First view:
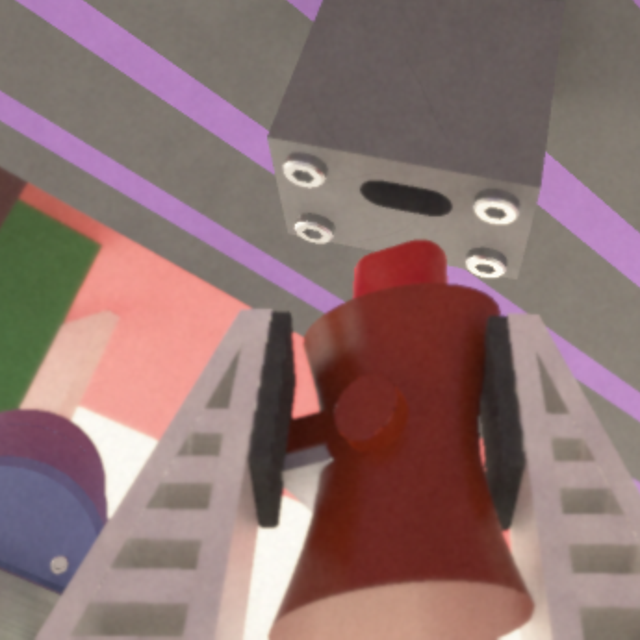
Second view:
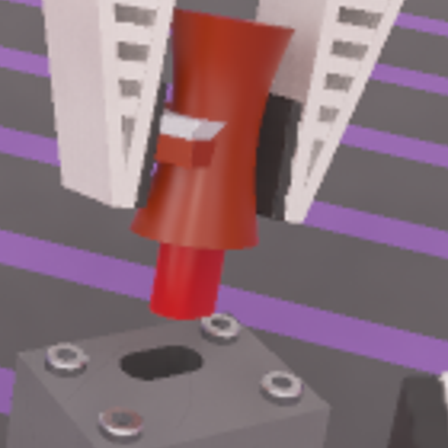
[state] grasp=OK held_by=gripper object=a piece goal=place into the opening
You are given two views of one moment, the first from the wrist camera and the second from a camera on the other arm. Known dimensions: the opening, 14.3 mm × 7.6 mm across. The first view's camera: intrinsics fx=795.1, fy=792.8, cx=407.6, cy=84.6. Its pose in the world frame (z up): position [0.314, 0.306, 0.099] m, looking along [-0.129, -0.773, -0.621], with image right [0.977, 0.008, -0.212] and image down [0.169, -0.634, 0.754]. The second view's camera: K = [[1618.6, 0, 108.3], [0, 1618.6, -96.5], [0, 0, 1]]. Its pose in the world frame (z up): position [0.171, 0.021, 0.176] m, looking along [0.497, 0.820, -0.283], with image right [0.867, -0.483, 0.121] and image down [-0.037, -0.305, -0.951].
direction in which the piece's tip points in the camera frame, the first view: [0.00, -0.59, 0.81]
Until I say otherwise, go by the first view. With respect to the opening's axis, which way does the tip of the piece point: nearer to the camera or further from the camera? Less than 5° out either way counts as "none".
further
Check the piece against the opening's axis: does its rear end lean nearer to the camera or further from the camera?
nearer
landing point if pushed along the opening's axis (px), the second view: (173,366)
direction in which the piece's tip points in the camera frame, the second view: [-0.17, 0.98, -0.04]
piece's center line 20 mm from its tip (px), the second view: (204,183)
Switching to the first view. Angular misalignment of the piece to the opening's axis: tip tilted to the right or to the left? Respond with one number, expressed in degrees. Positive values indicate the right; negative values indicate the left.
-10.2
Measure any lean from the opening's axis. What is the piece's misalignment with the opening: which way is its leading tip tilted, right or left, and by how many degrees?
Left, 10.2 degrees
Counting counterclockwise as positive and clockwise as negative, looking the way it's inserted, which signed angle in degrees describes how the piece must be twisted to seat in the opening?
-26.4°
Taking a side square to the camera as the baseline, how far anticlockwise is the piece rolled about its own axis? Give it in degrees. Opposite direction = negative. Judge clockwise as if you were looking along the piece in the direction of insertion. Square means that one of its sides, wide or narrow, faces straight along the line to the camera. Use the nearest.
24.9
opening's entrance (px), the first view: (405,198)
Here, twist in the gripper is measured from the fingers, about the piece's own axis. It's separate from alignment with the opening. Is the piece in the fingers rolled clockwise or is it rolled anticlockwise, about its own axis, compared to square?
anticlockwise
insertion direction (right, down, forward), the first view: [0.21, -0.75, 0.62]
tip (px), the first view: (400,261)
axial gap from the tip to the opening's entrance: 9.6 mm
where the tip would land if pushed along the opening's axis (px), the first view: (414,205)
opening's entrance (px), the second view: (161,362)
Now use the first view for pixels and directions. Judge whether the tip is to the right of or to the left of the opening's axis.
right
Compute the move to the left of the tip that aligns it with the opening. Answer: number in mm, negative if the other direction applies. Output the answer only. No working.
1.4
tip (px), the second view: (181,312)
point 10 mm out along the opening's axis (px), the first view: (390,257)
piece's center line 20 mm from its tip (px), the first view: (399,386)
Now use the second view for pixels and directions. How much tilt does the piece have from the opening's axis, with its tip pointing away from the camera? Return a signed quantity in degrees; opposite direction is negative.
-18.9
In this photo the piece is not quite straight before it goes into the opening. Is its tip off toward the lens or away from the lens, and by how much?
Toward the lens, 18.9°
